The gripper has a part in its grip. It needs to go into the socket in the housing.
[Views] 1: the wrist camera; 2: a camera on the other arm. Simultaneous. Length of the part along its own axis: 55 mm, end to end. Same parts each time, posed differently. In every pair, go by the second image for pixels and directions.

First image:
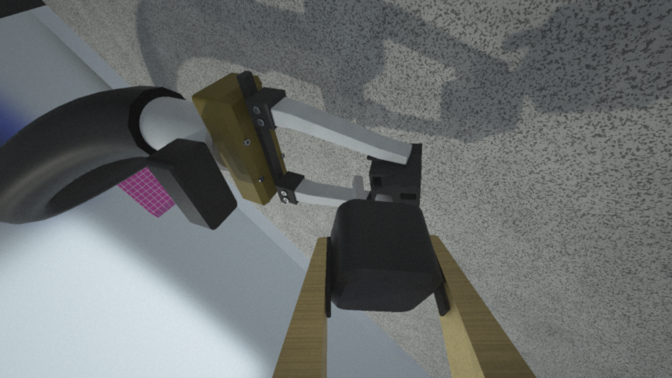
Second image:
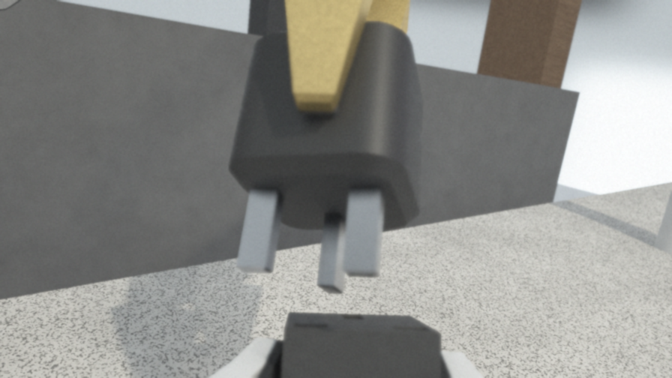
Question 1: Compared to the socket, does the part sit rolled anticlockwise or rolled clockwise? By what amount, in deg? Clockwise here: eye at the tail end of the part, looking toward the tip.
Clockwise, 21°

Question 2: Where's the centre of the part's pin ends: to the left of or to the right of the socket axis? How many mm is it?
Left, 8.3 mm
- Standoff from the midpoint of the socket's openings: 9.1 mm

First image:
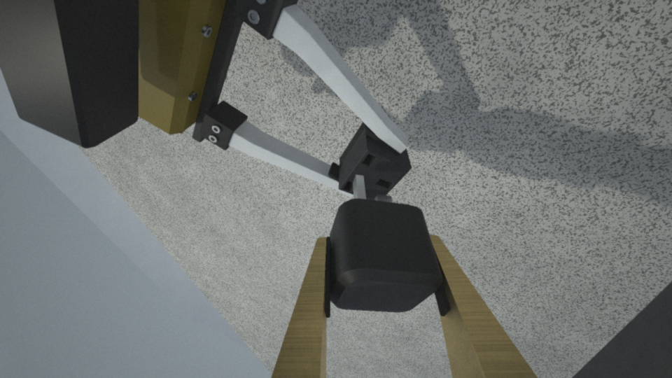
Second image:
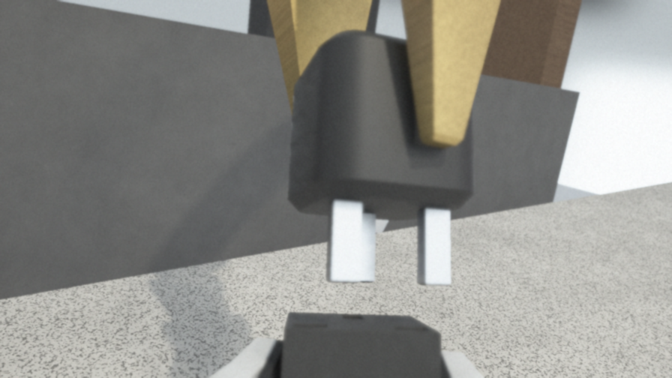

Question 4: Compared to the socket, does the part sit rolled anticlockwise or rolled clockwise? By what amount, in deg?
Anticlockwise, 15°

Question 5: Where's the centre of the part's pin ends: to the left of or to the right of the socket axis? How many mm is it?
Right, 3.7 mm
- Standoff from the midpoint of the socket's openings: 9.0 mm

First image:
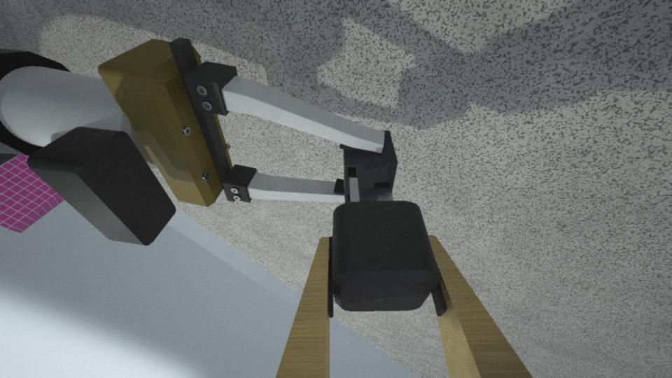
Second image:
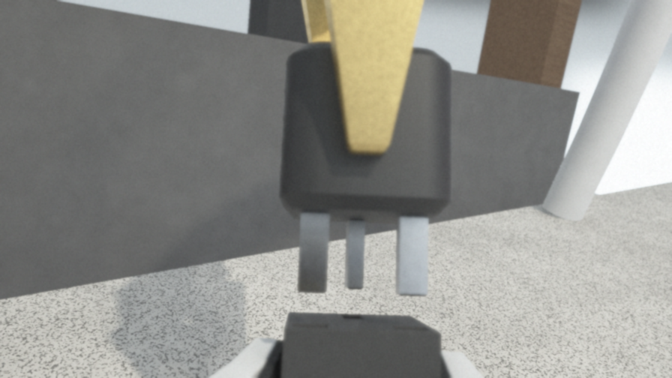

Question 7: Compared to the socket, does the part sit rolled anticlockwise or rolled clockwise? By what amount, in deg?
0°

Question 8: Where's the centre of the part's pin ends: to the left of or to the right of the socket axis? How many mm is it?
0.0 mm
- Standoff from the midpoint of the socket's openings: 7.0 mm

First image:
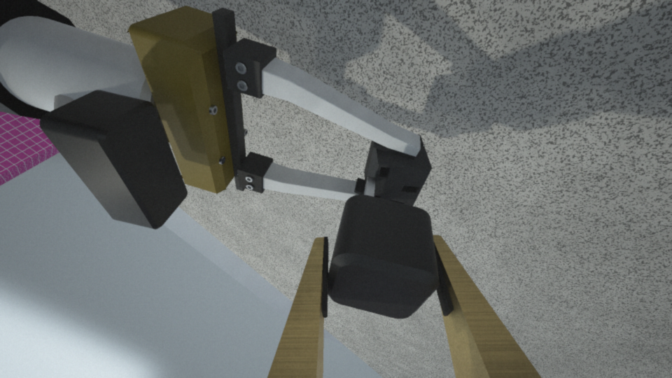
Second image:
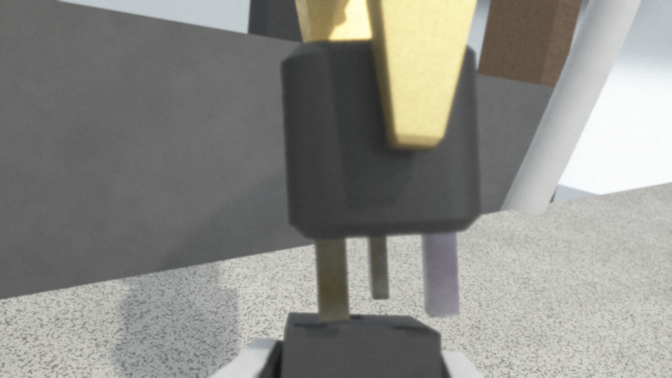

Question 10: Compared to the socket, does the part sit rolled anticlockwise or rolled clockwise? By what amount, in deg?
Clockwise, 3°

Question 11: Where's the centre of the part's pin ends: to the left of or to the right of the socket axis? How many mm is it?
Right, 6.1 mm
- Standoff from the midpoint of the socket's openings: 4.6 mm
